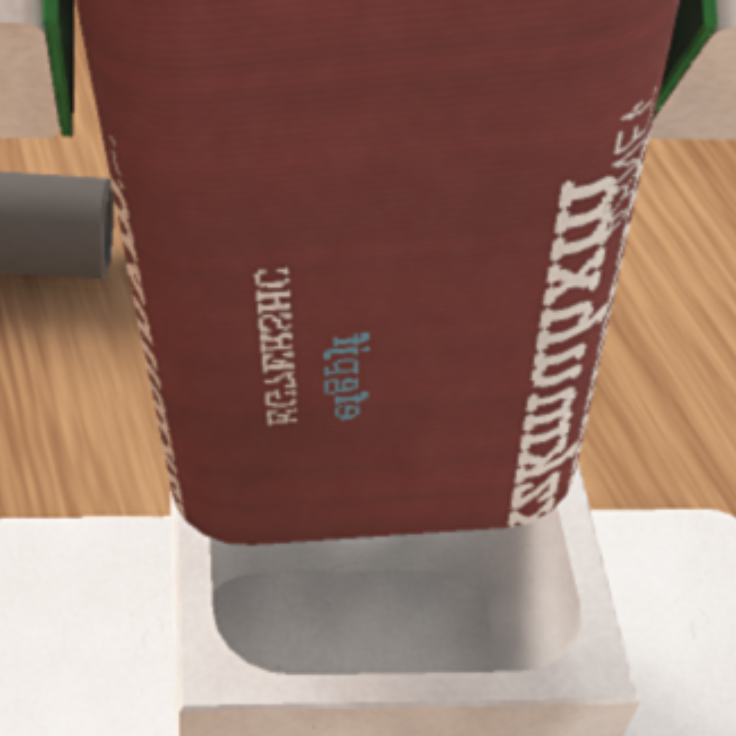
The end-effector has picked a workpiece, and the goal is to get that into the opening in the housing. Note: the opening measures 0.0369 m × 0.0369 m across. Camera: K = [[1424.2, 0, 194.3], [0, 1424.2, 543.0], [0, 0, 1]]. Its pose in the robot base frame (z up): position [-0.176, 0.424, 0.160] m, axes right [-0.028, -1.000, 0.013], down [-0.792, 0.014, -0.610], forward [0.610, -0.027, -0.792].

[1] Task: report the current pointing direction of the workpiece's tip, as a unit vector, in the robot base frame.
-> [0.08, -0.11, -0.99]
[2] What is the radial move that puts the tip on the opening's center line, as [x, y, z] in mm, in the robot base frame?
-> [-0.2, -4.9, 0.0]
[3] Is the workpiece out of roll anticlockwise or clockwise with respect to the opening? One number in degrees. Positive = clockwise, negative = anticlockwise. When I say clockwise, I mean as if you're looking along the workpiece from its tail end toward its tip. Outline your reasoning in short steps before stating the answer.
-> Across its tip, its midline runs from (169, 391) to (555, 362)
Matched to the opening, that would run from (169, 393) to (555, 360)
So it's rolled about 1° clockwise
Answer: 1
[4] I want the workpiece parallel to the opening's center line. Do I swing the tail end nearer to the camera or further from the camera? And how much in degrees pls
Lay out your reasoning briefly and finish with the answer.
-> If it were straight, the workpiece would be seen about 45° from end-on
It's seen about 39° from end-on
Its tail end leans 45 - 39 = 6° nearer to the camera, so its tip points further from the camera
Answer: Further, 6 deg
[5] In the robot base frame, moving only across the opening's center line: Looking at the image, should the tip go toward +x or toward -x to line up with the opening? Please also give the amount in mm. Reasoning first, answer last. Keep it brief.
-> Move to the right ≈ 4.8 mm, along [-0.23, -0.97, 0.00]
Move further from the camera ≈ 1.0 mm, along [0.97, -0.23, 0.00]
x: 4.8 × -0.23 + 1.0 × 0.97 = -0.1 mm
Answer: -x, 0.1 mm
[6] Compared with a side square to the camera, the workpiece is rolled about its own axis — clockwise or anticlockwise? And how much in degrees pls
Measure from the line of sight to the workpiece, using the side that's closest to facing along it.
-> Anticlockwise, 5 deg
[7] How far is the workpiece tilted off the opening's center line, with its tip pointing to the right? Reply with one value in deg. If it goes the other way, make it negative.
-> 5
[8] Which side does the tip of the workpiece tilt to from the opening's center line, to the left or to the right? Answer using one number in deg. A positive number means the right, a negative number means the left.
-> 5
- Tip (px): (360, 377)
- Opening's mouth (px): (385, 523)
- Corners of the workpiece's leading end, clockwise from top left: (167, 252), (527, 222), (588, 524), (171, 552)
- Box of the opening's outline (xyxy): [203, 392, 596, 676]
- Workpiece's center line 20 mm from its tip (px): (360, 219)
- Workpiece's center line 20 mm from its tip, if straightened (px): (386, 203)
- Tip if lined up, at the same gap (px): (413, 377)
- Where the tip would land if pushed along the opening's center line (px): (338, 523)
